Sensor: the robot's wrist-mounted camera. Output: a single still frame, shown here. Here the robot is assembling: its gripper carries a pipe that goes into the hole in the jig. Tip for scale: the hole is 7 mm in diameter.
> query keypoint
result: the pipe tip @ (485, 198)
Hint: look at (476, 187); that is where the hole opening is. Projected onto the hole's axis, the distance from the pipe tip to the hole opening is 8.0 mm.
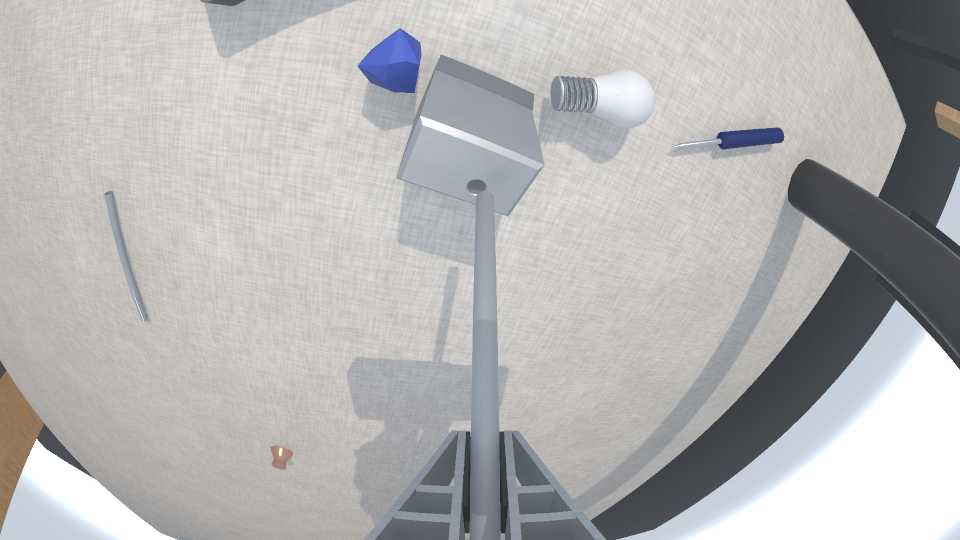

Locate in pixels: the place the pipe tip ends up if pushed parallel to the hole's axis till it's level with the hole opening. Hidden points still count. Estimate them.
(485, 184)
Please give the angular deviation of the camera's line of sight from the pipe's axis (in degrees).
39.7 degrees
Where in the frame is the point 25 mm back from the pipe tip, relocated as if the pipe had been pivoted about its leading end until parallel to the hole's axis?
(485, 251)
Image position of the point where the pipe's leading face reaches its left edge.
(475, 198)
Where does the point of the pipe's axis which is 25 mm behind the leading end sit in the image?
(485, 251)
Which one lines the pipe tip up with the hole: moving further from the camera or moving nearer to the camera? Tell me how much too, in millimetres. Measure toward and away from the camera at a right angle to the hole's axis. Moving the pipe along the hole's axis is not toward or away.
Further, 1.6 mm
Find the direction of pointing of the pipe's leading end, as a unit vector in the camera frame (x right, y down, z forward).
[0.00, -0.78, 0.63]
